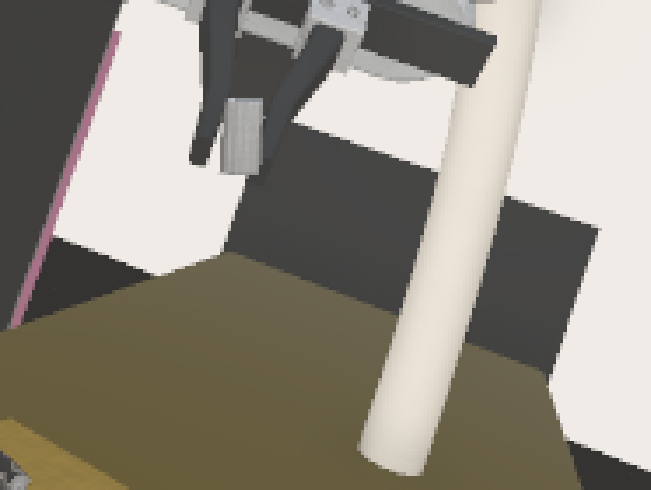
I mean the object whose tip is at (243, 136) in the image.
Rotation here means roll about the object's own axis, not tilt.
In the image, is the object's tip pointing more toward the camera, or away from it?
Toward
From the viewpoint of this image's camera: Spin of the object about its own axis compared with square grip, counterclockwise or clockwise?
Counterclockwise
